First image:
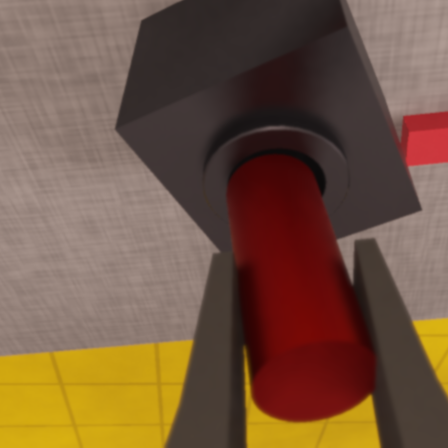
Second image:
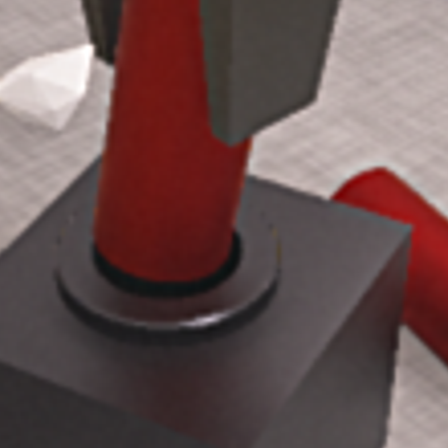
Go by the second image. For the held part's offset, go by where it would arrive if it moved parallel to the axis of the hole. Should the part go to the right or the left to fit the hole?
It should go to the right.

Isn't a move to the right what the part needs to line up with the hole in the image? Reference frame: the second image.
Yes

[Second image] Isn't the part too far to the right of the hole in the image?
No

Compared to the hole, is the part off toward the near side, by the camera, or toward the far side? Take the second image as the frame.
Toward the far side, 1 mm.

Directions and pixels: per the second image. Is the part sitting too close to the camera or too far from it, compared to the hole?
Too far

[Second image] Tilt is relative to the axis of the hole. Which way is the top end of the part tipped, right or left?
It's tipped right.

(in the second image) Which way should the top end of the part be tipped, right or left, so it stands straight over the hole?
It should be tipped left.
